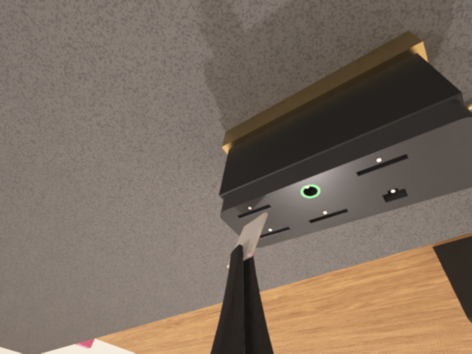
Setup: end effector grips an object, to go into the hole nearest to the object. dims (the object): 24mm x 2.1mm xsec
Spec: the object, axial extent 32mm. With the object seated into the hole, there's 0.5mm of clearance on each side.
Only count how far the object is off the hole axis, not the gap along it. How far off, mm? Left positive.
-1.7 mm
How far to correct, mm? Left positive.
1.7 mm
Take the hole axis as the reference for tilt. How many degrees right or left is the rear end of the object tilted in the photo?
14° left.
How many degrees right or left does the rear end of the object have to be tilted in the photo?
14° right.
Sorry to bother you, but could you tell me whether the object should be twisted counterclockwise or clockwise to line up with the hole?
Clockwise
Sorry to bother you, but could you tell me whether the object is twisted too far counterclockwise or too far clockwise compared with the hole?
Counterclockwise
